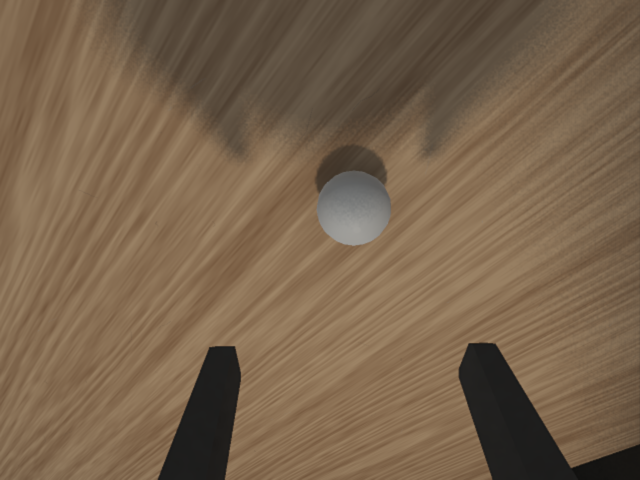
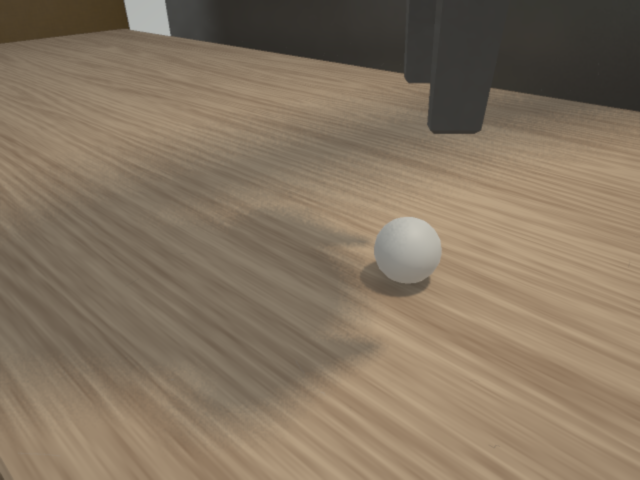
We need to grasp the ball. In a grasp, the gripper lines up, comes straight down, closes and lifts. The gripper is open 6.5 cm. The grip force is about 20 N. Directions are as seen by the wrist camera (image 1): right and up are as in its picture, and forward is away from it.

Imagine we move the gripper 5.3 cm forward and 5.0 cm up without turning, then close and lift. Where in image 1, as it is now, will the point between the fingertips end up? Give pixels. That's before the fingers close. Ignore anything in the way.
(339, 202)

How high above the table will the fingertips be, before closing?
1.6 cm

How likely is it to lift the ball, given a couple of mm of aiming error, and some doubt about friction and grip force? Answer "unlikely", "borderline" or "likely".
likely

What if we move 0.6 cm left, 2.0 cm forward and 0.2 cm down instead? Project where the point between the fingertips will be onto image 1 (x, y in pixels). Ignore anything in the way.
(329, 344)

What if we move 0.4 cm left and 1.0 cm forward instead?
(335, 349)

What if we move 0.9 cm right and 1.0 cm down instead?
(382, 391)
